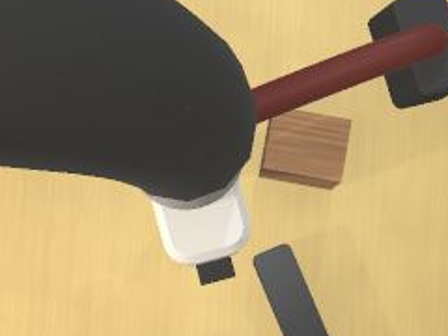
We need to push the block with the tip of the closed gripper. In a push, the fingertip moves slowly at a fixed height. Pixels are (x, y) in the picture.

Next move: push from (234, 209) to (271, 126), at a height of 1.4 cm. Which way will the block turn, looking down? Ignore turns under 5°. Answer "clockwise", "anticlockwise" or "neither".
clockwise

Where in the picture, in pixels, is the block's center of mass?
(303, 149)
